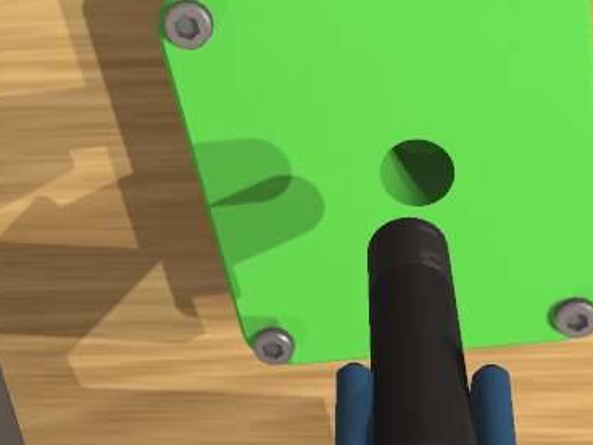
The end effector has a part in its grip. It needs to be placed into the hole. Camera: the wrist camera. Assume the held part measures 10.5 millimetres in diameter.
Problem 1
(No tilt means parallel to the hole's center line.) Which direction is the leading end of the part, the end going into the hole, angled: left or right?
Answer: left
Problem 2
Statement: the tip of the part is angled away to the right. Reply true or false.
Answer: false
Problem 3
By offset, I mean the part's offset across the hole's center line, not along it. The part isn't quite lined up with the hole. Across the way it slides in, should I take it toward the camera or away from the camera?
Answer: away
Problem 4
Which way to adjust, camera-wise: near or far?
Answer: Far.
